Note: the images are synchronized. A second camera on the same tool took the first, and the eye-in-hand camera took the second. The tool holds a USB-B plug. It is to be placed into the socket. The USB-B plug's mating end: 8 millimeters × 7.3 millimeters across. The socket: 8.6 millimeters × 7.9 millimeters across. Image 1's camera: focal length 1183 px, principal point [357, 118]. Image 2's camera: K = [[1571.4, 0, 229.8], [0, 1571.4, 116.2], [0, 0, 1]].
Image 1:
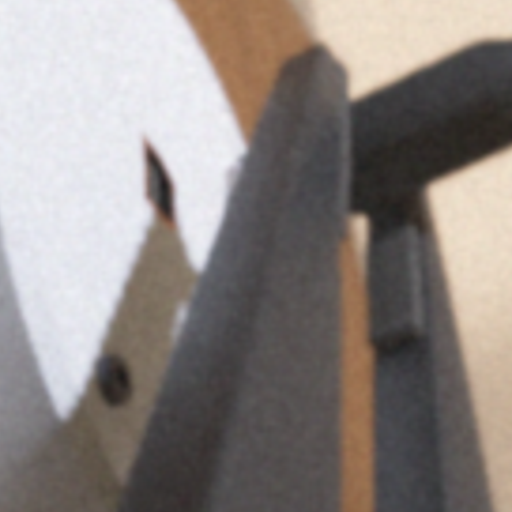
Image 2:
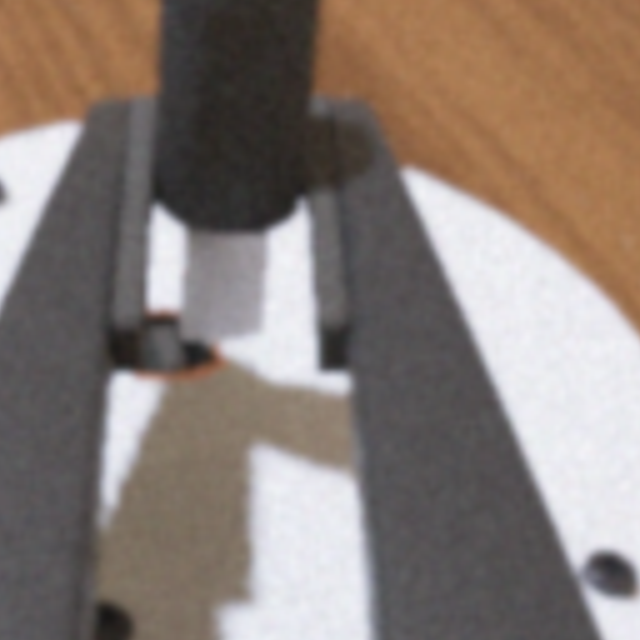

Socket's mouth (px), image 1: [160, 185]
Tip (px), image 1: [238, 213]
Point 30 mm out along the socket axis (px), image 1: [404, 107]
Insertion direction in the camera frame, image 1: [-0.94, 0.30, 0.14]
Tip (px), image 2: [221, 314]
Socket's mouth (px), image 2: [170, 342]
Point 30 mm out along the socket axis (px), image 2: [233, 72]
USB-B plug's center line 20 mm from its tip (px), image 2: [233, 120]
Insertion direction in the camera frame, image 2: [-0.19, 0.83, 0.52]
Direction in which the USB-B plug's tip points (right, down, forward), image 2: [-0.05, 0.85, 0.52]
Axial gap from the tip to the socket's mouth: 9 mm
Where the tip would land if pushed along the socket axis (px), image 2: [202, 387]
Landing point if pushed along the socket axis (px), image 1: [167, 235]

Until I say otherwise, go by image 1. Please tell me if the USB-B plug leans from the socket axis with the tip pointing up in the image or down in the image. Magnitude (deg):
7° down

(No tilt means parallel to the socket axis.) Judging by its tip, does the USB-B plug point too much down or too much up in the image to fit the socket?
down

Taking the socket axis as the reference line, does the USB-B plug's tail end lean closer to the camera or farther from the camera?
Closer

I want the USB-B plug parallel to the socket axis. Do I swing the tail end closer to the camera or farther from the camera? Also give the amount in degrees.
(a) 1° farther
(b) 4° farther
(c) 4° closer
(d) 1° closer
b

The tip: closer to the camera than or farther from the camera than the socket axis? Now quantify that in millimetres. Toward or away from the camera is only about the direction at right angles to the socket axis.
3 mm closer

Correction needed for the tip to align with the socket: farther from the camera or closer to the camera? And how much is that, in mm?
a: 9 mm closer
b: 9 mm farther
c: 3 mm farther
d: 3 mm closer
c

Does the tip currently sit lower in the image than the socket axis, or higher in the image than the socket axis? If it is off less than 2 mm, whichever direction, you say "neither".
Lower

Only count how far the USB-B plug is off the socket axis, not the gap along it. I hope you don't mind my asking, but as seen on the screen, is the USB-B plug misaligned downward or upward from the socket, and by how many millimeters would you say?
Downward, 6 mm

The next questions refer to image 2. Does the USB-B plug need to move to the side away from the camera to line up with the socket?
Yes

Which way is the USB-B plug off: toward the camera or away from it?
Toward the camera, 5 mm.
